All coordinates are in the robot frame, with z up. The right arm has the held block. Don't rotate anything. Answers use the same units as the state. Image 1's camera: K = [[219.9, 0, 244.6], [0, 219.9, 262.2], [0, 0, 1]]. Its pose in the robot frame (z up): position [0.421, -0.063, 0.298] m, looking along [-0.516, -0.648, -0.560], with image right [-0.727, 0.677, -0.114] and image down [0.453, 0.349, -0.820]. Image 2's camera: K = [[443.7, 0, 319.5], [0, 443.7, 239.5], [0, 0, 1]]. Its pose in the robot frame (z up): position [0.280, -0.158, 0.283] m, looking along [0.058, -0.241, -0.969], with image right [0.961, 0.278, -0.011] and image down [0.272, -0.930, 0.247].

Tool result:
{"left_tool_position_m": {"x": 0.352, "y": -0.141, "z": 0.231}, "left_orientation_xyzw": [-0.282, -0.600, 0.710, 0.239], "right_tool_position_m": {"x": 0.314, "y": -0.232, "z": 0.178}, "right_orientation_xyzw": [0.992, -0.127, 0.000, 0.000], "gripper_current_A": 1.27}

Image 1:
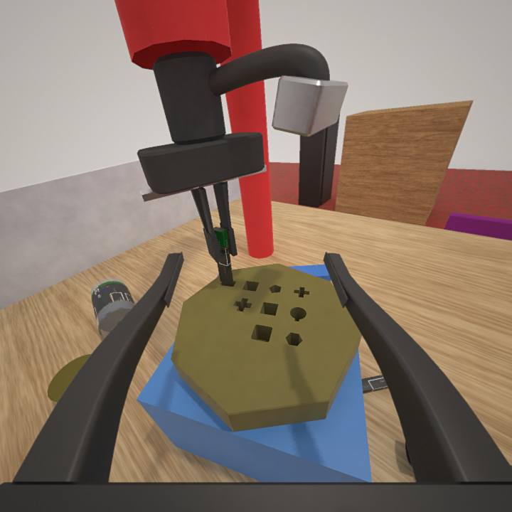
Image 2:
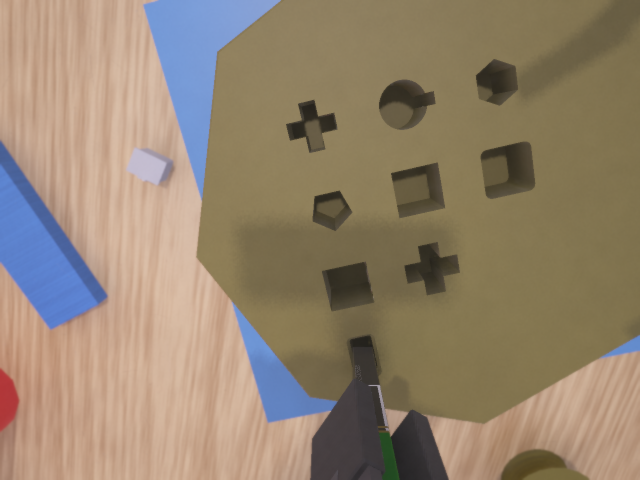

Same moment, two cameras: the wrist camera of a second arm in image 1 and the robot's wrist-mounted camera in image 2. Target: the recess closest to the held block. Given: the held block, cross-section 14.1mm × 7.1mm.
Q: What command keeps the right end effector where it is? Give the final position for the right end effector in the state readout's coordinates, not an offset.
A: {"x": 0.314, "y": -0.232, "z": 0.178}
